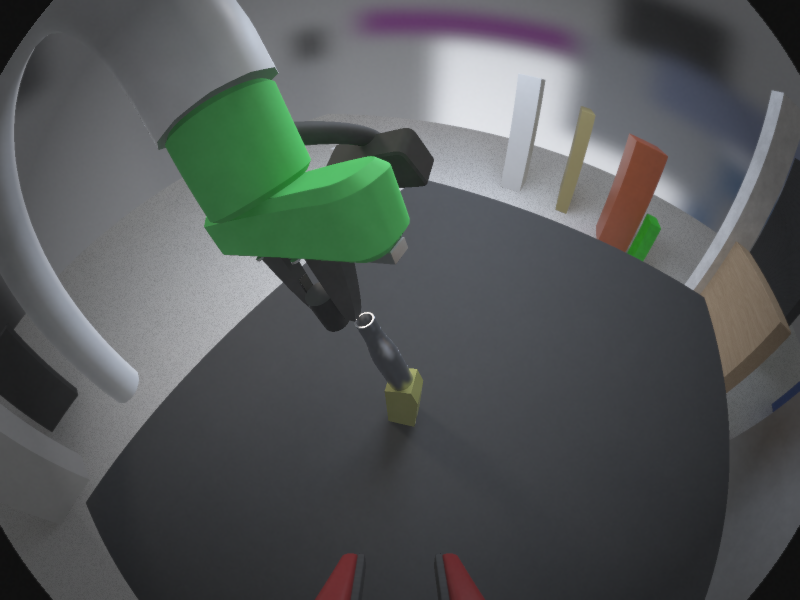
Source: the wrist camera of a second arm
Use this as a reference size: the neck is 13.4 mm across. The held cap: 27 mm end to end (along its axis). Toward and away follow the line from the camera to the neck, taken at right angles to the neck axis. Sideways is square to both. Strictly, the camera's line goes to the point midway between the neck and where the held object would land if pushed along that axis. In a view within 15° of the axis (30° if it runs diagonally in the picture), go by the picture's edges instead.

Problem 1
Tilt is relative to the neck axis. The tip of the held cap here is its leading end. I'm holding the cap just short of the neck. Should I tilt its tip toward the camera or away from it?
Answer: Toward the camera.
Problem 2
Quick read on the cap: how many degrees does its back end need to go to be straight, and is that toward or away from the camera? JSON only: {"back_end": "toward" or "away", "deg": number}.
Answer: {"back_end": "away", "deg": 9}
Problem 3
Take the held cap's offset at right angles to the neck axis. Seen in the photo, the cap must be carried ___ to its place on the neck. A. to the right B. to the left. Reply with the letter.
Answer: A
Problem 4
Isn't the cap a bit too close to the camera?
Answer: No
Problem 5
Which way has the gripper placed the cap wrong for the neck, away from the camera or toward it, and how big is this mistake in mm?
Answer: Away from the camera, 8.8 mm.
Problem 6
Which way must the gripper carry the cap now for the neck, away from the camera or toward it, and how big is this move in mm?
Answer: Toward the camera, 8.8 mm.
